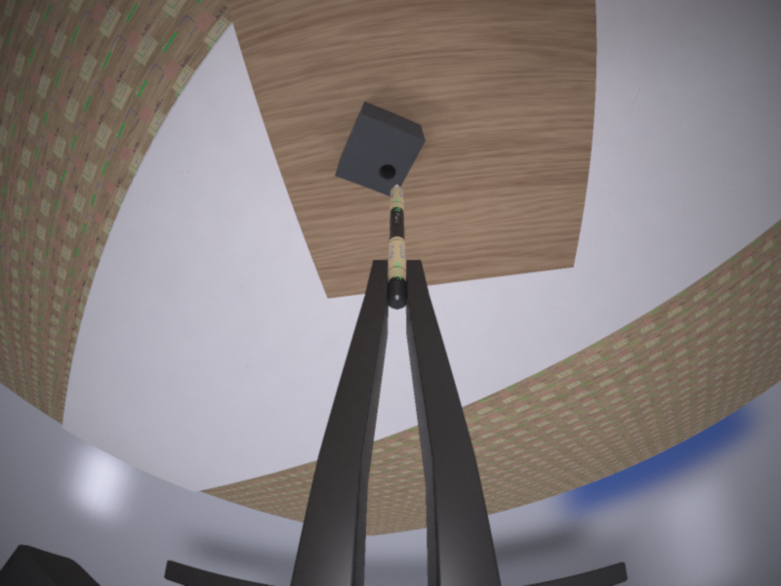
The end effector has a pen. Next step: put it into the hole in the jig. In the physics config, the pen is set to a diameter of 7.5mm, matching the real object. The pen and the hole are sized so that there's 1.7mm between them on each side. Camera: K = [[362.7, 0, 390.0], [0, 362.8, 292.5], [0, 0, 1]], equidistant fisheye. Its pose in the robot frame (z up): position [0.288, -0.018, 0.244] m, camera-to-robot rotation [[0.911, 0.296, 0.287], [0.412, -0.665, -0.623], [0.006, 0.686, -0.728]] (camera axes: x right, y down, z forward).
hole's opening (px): [387, 172]
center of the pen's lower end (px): [396, 184]
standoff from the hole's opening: 18.3 mm
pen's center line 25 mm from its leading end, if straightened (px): [397, 203]
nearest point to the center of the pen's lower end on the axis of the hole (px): [387, 184]
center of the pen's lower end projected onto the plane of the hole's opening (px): [396, 172]
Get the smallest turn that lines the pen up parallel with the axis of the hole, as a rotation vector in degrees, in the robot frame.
[0, 1, 0]
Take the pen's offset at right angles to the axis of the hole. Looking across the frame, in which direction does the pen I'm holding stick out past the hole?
To the right.
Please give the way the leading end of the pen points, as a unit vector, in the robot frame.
[0.02, -0.01, -1.00]
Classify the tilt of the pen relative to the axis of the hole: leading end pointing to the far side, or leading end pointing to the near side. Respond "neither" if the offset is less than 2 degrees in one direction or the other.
neither
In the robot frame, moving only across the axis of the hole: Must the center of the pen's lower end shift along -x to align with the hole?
yes
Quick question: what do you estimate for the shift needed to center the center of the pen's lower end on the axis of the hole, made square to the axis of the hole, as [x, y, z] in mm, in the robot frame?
[-5.2, -2.5, 0.0]
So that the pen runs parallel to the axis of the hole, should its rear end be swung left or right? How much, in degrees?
right, 1 degree
